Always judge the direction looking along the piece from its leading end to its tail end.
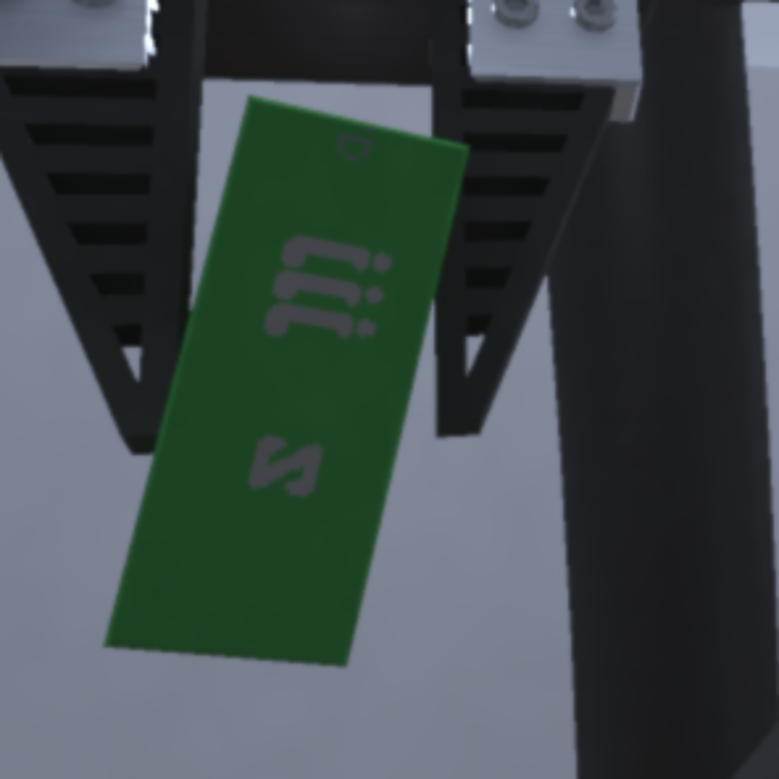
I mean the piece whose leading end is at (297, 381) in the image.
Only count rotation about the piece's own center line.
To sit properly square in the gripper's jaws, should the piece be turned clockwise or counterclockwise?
counterclockwise
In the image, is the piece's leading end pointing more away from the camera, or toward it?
toward
